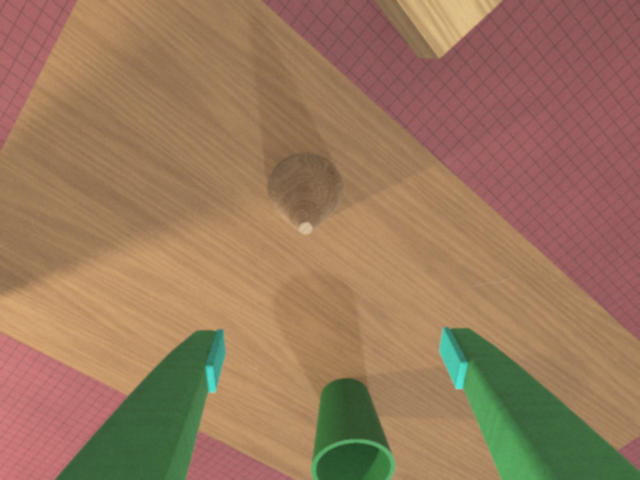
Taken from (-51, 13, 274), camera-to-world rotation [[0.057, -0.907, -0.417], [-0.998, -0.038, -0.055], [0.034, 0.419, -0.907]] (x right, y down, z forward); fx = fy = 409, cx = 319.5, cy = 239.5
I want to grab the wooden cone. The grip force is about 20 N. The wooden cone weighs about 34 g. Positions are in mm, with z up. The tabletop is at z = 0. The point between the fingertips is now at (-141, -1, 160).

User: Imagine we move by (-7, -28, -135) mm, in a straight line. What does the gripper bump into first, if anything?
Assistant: The wooden cone

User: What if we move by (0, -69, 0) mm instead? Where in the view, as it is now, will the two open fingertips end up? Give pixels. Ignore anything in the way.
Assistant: (423, 345) and (629, 343)
